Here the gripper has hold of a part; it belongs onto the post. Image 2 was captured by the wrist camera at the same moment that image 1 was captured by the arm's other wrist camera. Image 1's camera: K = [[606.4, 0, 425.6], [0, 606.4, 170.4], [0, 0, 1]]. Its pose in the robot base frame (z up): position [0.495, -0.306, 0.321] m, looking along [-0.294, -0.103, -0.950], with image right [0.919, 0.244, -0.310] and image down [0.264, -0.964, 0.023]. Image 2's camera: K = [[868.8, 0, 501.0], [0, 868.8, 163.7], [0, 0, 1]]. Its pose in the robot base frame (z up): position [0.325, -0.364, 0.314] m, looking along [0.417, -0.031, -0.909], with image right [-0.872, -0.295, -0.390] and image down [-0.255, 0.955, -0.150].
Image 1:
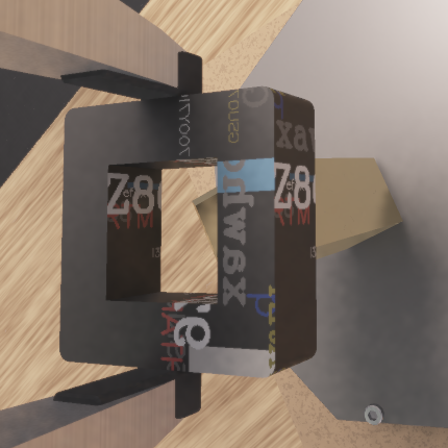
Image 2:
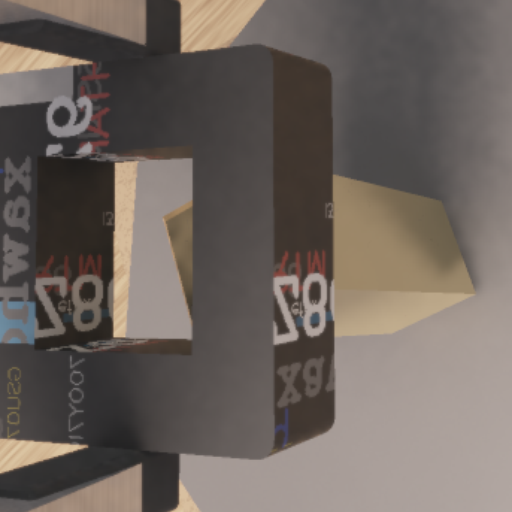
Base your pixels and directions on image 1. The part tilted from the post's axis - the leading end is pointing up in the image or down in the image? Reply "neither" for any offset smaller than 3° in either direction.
down
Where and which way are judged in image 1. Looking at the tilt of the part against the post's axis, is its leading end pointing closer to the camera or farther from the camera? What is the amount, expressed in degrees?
1.6° closer
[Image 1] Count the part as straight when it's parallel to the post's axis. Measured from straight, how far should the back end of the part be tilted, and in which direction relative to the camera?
1.6°, toward the camera
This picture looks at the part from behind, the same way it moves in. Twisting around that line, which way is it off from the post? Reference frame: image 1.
Clockwise.
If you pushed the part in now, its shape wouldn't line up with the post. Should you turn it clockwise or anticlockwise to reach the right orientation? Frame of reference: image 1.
Turn it anticlockwise.
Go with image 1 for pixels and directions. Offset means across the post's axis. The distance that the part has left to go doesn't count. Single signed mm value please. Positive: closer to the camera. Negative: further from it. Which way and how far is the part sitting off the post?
-1.0
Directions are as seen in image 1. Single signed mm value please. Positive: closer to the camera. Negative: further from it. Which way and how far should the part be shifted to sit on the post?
1.0
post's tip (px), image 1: (241, 225)
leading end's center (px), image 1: (210, 229)
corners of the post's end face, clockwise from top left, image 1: (195, 205), (257, 170), (290, 246), (226, 279)
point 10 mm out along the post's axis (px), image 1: (213, 230)
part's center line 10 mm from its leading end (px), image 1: (176, 230)
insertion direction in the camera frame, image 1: [0.31, -0.02, 0.95]
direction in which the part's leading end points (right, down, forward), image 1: [0.35, 0.06, 0.93]
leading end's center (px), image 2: (184, 248)
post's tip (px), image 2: (222, 250)
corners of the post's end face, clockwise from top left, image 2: (165, 221), (251, 172), (284, 281), (193, 327)
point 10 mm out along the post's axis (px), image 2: (177, 246)
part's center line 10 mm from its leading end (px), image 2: (134, 249)
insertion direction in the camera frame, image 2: [0.39, 0.15, 0.91]
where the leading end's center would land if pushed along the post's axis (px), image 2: (227, 251)
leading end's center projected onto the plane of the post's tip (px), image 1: (237, 224)
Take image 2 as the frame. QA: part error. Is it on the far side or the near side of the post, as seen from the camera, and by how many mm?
Near side, 1.0 mm
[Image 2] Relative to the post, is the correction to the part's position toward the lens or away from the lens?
Away from the lens
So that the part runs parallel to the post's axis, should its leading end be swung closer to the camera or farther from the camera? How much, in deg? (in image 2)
2.7° closer
